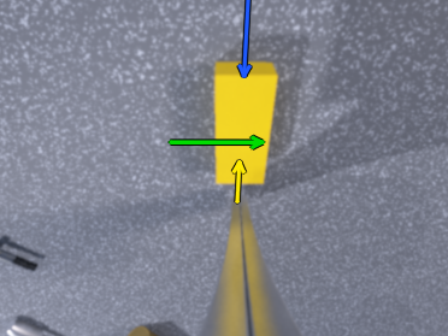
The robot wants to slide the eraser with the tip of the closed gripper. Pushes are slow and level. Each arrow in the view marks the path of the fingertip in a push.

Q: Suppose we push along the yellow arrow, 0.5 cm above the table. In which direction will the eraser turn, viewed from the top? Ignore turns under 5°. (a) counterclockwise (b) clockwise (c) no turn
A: c
